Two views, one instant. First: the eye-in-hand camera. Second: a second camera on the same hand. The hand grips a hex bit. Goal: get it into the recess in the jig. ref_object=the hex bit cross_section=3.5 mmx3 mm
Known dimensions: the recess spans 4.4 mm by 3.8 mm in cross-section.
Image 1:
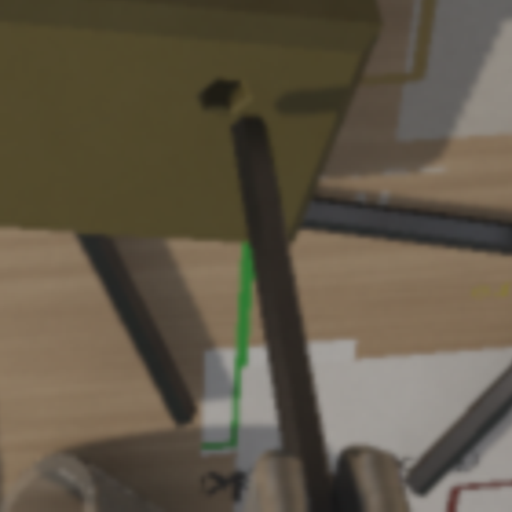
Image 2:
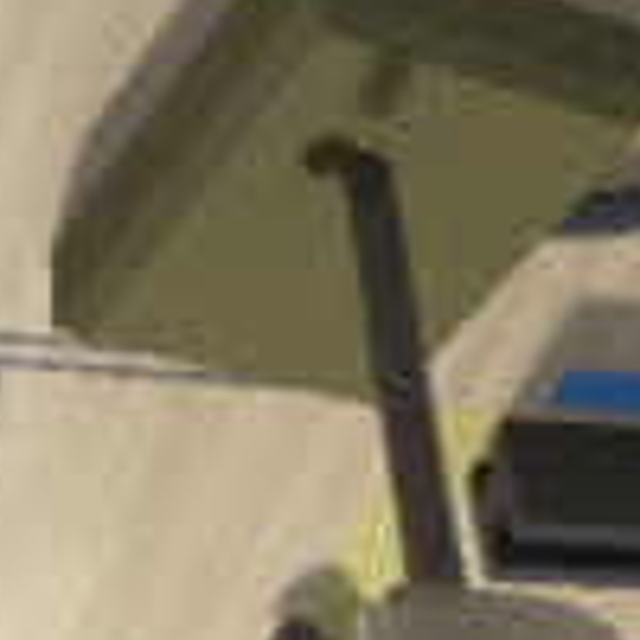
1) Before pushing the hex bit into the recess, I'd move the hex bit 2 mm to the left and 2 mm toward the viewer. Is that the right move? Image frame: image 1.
Yes. It's already straight, so go ahead.
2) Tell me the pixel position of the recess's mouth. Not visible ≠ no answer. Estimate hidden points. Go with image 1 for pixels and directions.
(224, 97)
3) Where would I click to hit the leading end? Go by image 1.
(248, 125)
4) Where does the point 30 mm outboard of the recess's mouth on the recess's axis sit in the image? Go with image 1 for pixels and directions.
(275, 419)
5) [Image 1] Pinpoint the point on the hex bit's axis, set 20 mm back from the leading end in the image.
(283, 327)
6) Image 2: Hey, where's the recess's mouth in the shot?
(331, 156)
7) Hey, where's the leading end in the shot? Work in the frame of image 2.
(365, 163)
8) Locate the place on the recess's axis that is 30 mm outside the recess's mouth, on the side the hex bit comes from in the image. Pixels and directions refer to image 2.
(404, 568)
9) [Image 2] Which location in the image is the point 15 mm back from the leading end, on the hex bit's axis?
(397, 353)
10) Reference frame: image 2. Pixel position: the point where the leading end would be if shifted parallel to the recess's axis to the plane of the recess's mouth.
(361, 140)
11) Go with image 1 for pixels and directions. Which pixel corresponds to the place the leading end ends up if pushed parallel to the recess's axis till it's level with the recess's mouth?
(245, 107)
